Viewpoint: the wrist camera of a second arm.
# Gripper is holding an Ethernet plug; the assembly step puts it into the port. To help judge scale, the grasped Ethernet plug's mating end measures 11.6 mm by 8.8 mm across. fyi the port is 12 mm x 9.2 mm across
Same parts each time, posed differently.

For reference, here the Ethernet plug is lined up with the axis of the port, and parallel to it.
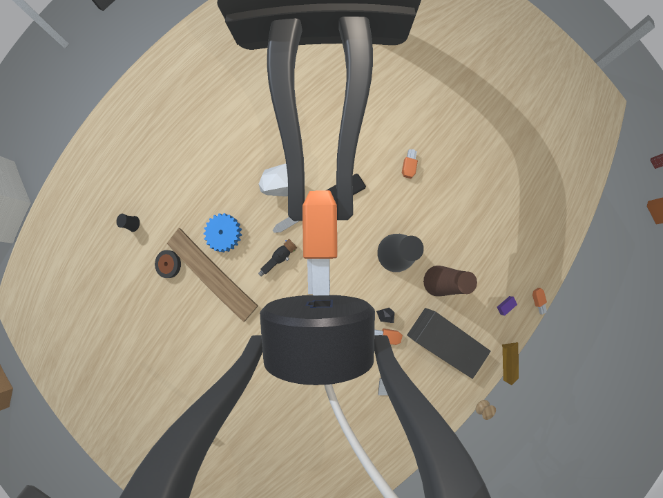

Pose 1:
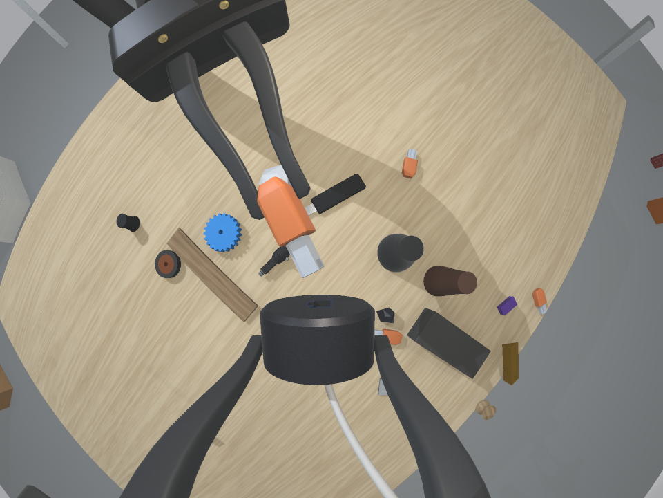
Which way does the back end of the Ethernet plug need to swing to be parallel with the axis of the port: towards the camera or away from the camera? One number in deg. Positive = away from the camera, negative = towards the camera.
-3.8

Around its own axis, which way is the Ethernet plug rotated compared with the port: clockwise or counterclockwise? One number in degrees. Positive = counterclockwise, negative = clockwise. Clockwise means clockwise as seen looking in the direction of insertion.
-8.7

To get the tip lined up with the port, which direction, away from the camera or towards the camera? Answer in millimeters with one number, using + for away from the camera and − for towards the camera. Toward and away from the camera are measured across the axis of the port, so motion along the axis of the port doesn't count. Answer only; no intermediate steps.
1

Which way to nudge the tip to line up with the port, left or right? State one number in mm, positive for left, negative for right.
-3

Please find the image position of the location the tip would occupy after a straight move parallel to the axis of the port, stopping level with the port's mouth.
(315, 304)

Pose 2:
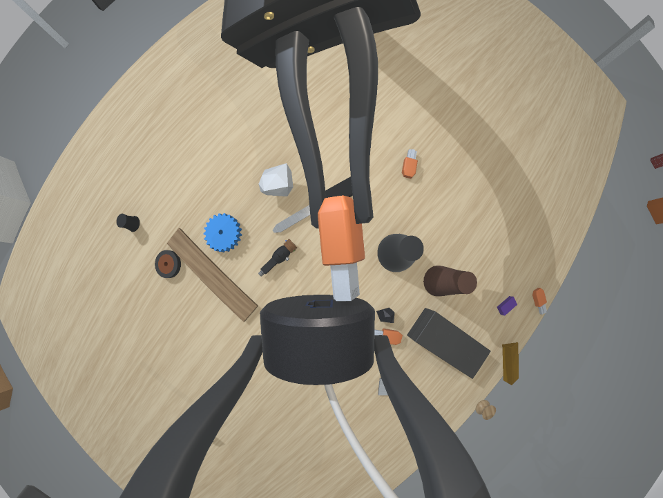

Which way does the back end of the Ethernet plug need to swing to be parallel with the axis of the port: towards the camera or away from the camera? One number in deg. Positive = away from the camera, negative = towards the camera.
-0.4

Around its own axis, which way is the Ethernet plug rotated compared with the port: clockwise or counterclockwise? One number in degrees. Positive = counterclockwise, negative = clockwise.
-21.8

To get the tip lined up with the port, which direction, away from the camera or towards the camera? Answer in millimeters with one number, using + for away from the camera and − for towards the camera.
0

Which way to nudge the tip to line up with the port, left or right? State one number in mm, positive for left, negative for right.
11

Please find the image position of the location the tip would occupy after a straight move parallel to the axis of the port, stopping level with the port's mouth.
(348, 303)

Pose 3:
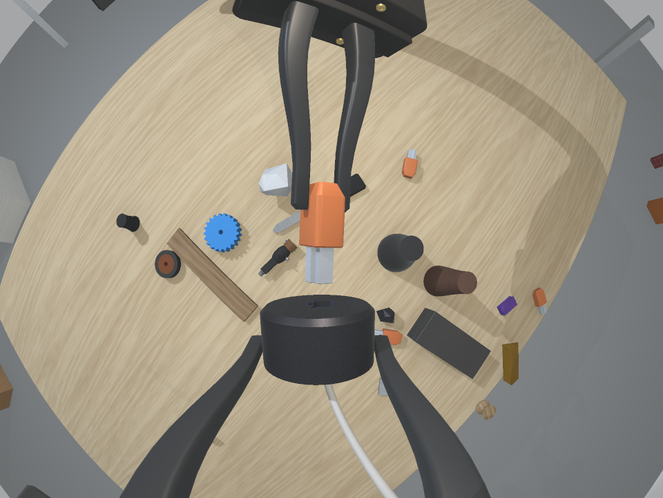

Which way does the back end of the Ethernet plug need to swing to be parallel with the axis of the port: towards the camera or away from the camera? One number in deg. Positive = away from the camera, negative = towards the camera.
1.0

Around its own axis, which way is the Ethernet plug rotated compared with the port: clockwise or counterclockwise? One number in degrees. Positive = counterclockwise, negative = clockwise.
30.7

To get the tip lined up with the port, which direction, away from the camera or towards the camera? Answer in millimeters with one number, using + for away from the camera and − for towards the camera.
-4

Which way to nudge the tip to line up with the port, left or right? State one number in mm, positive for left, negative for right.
-1

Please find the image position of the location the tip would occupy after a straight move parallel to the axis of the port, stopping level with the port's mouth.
(319, 301)

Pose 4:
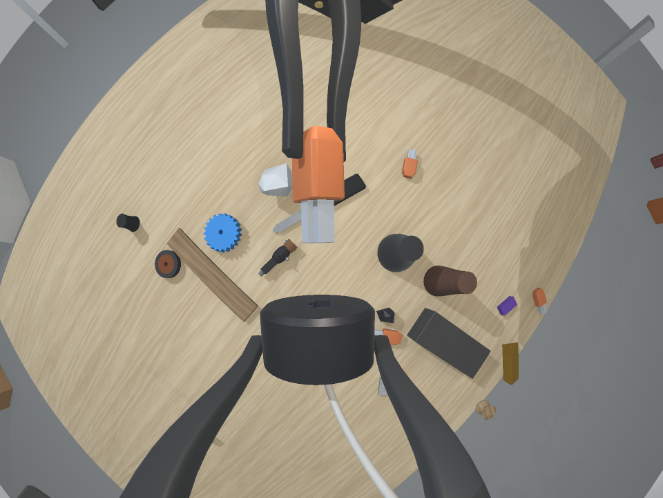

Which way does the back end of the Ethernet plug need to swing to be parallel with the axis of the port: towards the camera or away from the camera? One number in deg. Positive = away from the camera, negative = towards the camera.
2.0

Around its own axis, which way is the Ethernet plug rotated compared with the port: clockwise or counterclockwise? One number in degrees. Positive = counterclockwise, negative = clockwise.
32.2

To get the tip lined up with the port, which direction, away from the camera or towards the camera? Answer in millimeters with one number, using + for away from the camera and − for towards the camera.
13

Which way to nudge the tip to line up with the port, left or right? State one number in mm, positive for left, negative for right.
-1

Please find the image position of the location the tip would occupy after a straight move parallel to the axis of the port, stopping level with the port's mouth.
(320, 311)

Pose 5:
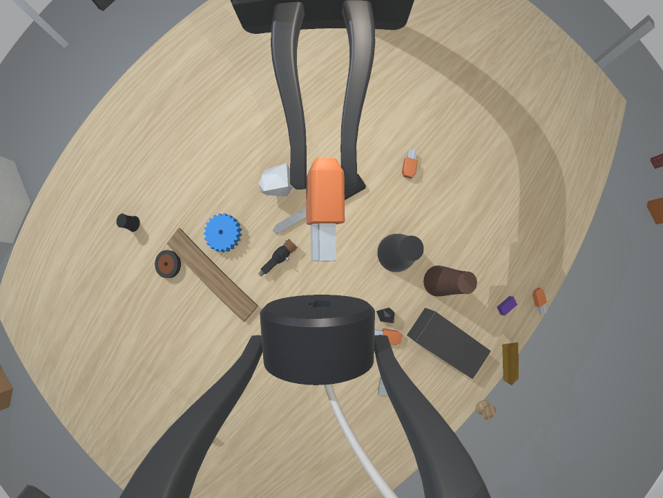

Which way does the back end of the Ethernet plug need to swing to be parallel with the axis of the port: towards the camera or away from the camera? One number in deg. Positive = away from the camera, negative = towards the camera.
0.0

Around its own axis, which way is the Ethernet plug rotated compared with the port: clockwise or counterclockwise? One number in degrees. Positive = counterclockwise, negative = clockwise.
14.0

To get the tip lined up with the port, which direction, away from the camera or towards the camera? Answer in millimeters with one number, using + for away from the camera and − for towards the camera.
-1

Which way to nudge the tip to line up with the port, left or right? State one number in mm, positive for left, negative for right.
2

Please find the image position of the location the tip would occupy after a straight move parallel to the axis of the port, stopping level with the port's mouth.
(325, 303)

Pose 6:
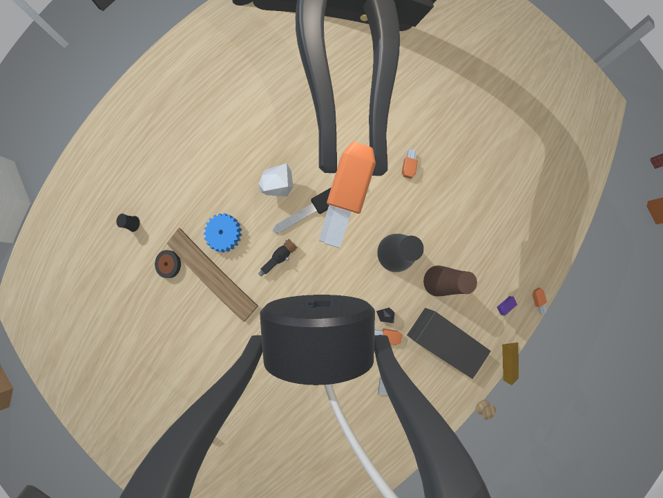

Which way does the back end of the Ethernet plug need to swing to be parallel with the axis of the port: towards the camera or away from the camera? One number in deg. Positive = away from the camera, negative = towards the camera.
6.8

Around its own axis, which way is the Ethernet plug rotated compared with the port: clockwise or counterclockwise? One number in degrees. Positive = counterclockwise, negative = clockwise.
3.7

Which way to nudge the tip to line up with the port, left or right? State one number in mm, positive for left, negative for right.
4

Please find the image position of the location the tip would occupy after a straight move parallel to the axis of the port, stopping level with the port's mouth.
(332, 303)

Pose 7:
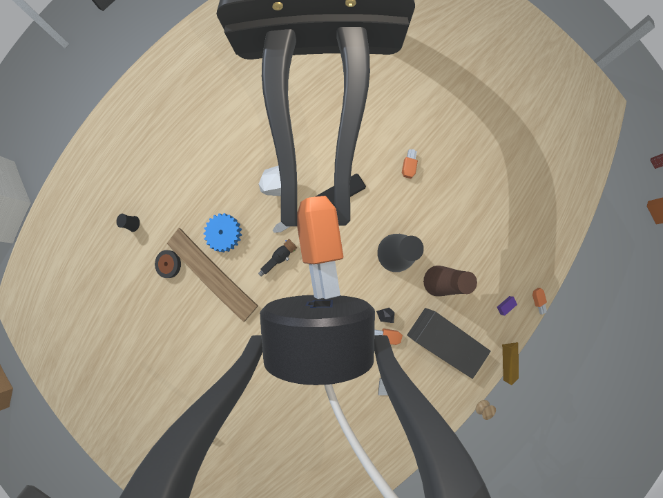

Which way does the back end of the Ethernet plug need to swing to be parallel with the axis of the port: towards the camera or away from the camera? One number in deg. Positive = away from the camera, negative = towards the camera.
0.0

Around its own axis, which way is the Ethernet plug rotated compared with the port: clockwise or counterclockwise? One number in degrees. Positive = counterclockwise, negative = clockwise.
22.1

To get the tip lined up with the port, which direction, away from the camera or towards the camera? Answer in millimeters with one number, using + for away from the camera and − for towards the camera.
-3

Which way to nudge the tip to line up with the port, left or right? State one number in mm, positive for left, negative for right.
3

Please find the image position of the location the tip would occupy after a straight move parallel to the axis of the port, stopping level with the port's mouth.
(328, 302)
